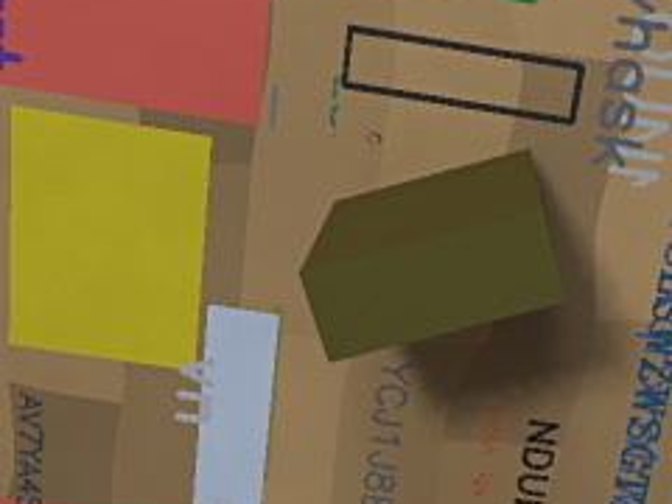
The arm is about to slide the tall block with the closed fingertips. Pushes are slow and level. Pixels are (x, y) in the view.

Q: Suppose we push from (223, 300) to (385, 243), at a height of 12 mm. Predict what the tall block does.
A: It slides along with almost no turn.
